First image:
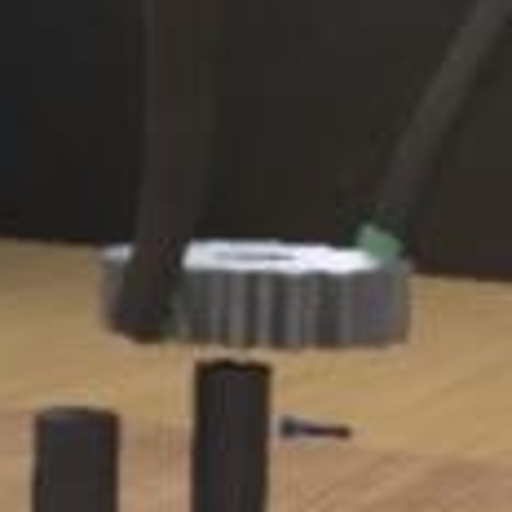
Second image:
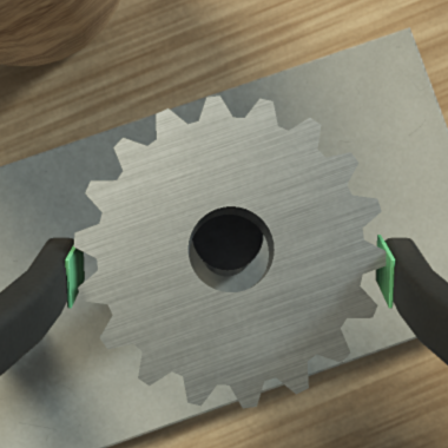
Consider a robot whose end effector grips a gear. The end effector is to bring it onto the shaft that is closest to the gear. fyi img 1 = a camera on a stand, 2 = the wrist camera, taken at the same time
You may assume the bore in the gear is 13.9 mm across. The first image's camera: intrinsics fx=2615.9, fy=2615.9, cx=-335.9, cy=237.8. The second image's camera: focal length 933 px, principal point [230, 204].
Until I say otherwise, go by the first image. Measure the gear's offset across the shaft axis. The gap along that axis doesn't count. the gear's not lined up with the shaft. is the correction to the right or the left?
to the left
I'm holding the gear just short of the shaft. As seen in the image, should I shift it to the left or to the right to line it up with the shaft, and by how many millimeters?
To the left, 3.0 mm
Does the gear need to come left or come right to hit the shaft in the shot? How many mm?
Left, 3.0 mm
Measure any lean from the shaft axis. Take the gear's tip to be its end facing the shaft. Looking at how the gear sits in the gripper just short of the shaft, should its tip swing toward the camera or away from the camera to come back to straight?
Its tip should swing 2° away from the camera.
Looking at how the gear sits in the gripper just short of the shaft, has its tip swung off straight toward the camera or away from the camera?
Its tip has swung 2° toward the camera.
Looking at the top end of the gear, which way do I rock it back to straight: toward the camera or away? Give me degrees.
Toward the camera, 2°
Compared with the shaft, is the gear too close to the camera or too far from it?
Too close
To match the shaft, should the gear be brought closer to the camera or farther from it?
Farther
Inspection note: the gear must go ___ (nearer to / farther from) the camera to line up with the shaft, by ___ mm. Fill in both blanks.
Farther from, 2.4 mm
